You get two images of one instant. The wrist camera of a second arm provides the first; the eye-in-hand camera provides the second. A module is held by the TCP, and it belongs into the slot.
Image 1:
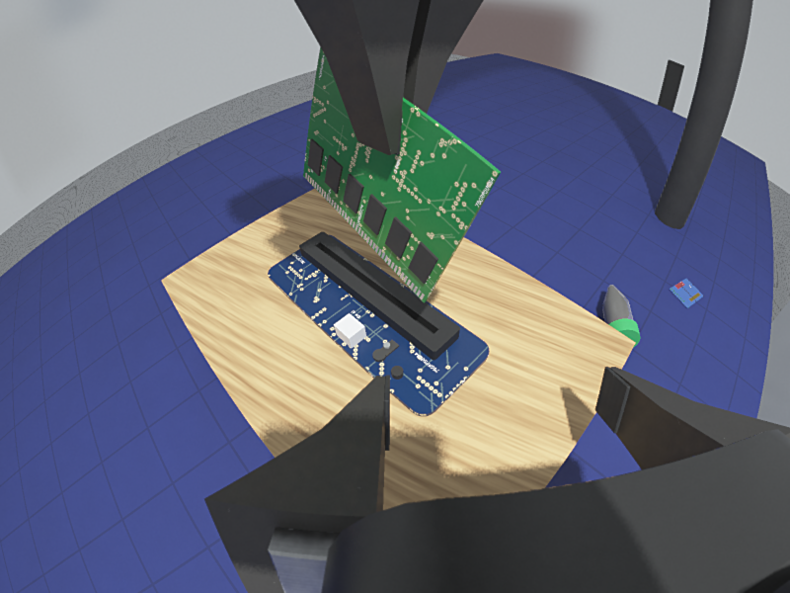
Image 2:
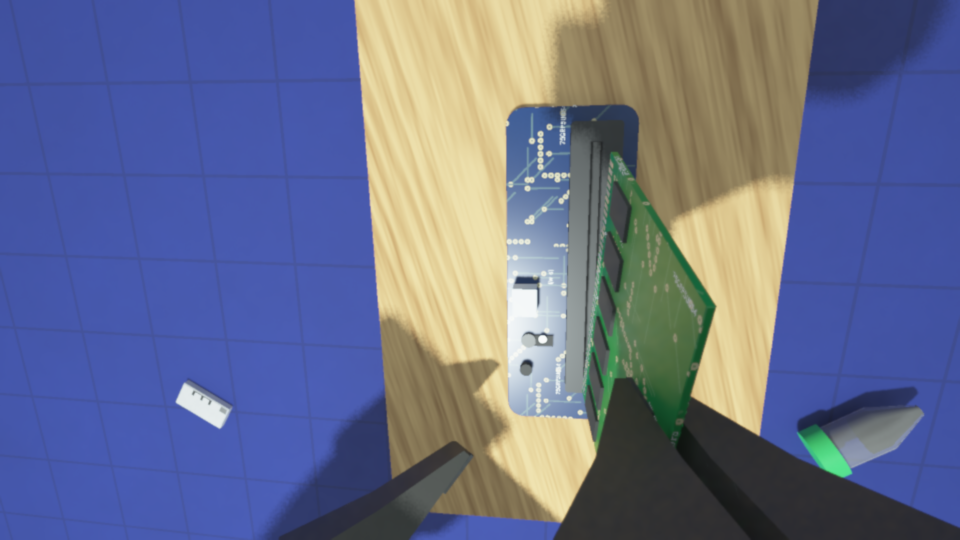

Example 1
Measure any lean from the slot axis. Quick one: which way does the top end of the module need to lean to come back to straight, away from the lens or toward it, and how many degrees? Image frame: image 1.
Away from the lens, 11°
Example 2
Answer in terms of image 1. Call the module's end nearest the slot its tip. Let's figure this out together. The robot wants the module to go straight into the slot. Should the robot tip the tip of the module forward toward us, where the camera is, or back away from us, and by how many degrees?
Forward toward us, 11 degrees.
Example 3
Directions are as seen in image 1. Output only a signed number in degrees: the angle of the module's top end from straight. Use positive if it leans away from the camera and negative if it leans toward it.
-11
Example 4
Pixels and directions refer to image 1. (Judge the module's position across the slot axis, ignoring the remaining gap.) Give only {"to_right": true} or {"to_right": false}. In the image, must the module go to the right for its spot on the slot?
{"to_right": true}
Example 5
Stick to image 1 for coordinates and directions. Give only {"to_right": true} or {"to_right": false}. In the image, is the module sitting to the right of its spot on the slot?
{"to_right": false}
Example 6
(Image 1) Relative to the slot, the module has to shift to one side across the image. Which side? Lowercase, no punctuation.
right
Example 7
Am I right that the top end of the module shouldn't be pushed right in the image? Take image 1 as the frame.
Yes
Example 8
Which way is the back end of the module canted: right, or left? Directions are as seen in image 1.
It's canted right.
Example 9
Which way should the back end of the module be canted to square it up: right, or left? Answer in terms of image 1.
It should be canted left.
